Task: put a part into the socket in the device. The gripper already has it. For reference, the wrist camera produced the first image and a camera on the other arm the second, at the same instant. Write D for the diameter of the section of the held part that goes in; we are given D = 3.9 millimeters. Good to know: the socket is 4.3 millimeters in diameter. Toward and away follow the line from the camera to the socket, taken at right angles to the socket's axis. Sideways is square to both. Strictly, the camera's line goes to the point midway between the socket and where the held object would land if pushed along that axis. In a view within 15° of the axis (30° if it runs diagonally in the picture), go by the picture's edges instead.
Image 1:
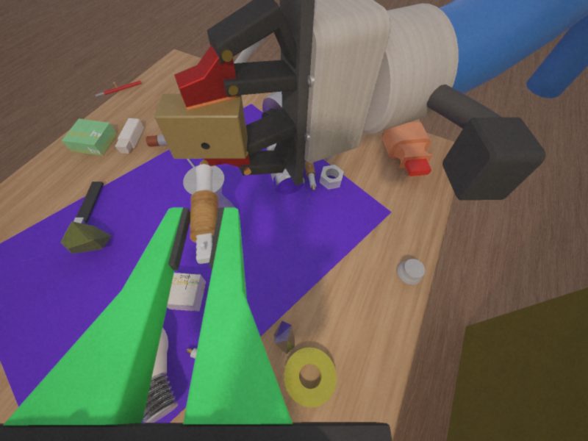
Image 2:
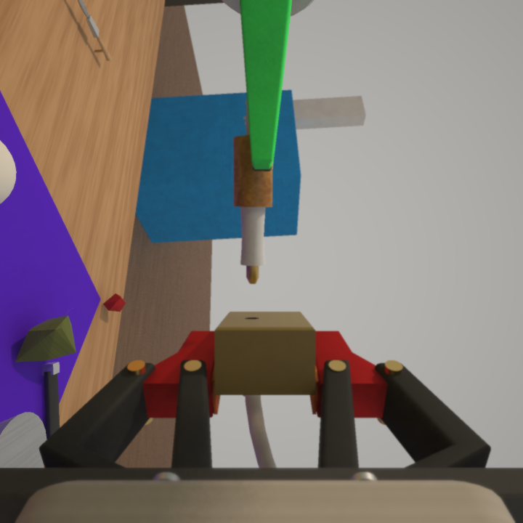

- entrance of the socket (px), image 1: (205, 146)
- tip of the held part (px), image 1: (204, 161)
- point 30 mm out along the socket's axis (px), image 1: (195, 192)
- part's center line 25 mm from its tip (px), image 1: (204, 201)
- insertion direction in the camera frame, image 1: [-0.02, -0.84, 0.54]
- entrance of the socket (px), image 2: (251, 318)
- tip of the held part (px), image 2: (252, 283)
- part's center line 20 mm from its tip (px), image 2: (252, 217)
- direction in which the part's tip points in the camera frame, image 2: [-0.01, 0.99, 0.15]
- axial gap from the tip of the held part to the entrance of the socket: 10.8 mm
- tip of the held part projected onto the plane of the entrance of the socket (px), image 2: (252, 318)
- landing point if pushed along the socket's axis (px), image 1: (207, 145)
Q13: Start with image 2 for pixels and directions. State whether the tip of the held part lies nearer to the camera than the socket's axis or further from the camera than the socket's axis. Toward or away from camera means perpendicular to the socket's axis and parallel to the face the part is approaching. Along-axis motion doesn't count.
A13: nearer
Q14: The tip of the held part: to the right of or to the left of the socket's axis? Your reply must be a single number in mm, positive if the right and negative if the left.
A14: 0.2
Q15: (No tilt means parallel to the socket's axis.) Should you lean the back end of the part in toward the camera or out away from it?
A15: away
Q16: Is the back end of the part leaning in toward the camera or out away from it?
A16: toward
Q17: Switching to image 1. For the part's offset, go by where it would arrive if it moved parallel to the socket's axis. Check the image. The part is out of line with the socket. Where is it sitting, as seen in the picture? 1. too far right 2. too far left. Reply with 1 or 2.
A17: 1
